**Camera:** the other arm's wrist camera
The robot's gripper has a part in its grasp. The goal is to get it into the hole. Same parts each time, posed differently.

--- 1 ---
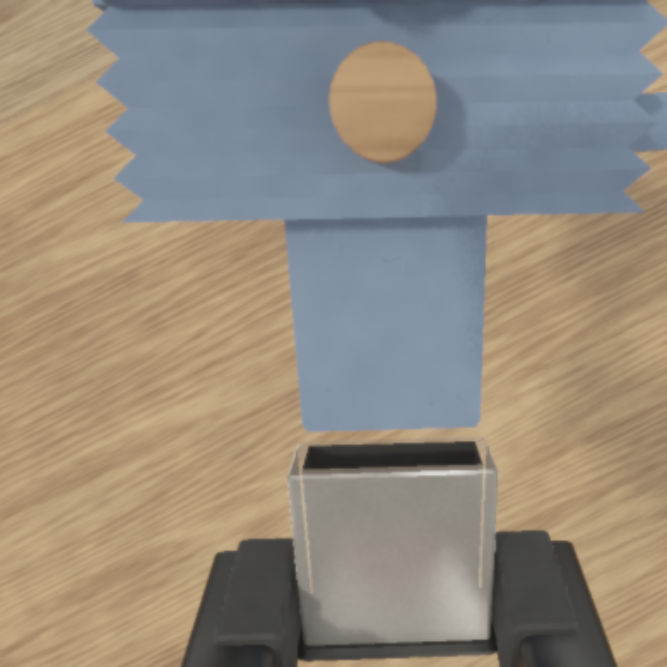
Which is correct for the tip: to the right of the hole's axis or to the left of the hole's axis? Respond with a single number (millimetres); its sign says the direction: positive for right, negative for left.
0.0
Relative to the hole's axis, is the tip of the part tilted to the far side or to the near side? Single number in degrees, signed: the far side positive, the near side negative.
0
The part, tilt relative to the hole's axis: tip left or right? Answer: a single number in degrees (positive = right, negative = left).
0
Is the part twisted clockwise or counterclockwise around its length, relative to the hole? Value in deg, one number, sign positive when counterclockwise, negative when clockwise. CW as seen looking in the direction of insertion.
0
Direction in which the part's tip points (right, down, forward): [0.02, 0.93, 0.37]

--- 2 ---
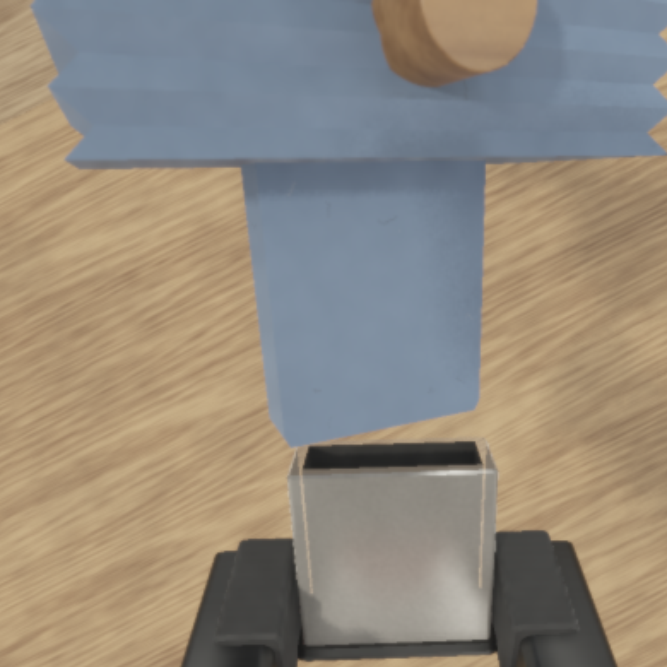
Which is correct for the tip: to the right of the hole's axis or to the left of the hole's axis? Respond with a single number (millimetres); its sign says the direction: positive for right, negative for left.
-1.7
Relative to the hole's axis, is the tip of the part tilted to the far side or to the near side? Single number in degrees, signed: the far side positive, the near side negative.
0
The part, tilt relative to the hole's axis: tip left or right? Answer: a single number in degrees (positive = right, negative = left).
0
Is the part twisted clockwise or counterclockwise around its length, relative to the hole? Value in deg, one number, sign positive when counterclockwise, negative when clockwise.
+24
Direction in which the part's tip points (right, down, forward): [0.02, 0.93, 0.37]

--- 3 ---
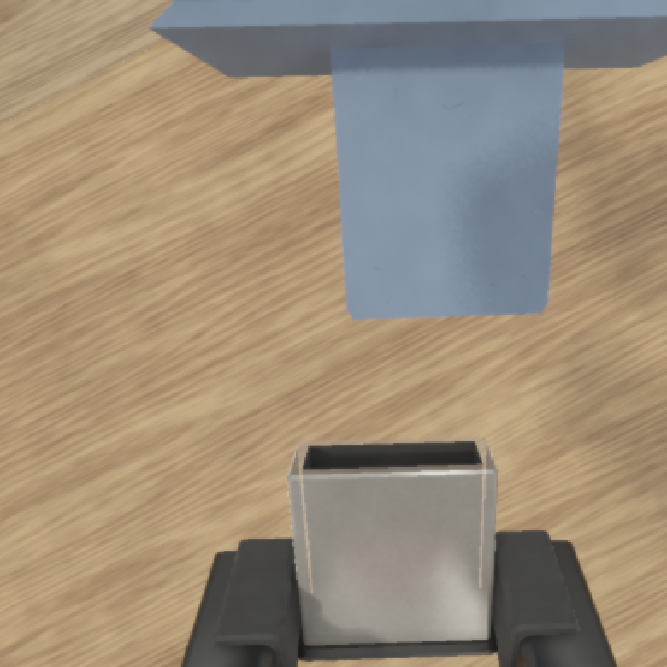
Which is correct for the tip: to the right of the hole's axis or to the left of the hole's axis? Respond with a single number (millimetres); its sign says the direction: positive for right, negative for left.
+6.9
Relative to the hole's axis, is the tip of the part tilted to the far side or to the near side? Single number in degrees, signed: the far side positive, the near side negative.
+1
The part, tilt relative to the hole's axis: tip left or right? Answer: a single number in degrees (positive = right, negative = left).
0
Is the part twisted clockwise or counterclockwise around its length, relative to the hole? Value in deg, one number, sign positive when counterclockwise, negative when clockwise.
0
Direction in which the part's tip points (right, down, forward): [0.03, 0.93, 0.38]

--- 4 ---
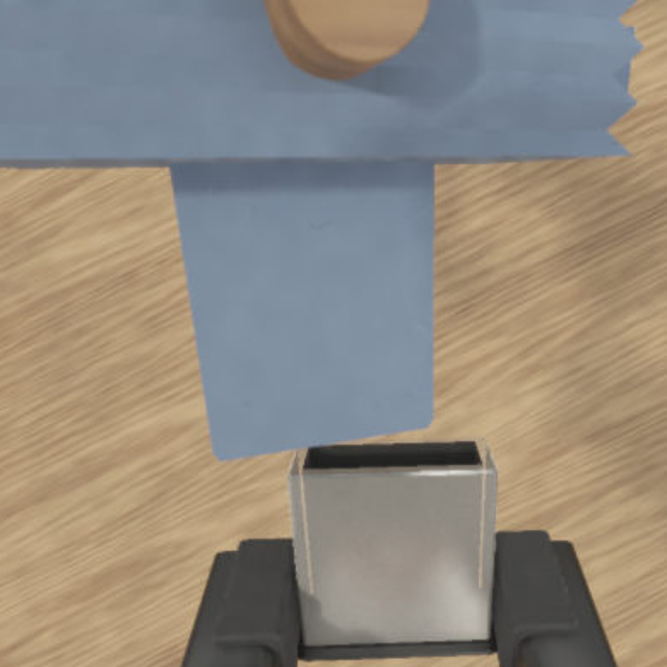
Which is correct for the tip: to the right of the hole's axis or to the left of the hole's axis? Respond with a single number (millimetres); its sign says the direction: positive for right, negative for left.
-8.2
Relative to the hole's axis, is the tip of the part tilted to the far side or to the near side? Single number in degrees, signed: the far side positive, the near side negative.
0
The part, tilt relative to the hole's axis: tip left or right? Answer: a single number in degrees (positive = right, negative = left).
0
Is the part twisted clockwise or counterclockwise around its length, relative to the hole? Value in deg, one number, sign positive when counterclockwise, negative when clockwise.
+18
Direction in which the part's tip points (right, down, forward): [0.02, 0.93, 0.37]
